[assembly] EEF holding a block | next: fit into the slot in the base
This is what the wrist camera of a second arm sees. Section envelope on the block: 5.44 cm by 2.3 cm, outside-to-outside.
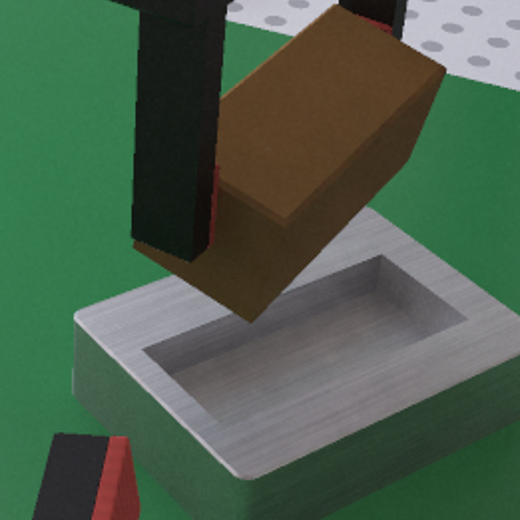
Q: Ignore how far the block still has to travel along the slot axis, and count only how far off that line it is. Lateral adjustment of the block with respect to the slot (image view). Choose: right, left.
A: Right
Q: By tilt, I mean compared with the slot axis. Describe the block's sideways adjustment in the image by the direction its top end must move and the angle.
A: Left, 10°
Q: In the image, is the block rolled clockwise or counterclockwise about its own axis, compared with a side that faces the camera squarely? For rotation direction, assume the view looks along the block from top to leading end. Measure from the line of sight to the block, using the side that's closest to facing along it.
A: Clockwise
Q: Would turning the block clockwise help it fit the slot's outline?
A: Yes.
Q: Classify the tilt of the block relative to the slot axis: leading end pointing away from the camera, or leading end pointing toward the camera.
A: Away
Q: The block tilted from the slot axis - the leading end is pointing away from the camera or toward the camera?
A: Away
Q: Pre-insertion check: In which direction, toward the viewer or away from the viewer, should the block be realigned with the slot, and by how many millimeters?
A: Toward the viewer, 4.4 mm
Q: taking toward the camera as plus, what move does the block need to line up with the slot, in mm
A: +4.4 mm
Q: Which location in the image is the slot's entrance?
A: (309, 333)
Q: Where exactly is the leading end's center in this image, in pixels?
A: (277, 205)
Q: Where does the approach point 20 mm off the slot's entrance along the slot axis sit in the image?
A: (321, 240)
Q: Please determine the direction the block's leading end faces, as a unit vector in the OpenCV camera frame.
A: [-0.23, 0.65, 0.73]
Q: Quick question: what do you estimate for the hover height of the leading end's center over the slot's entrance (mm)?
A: 23.0 mm
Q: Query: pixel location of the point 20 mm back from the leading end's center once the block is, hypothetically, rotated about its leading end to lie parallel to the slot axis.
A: (288, 101)
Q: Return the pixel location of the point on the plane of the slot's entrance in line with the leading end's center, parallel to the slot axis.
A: (265, 313)
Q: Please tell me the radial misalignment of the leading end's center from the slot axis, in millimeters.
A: 9.3 mm
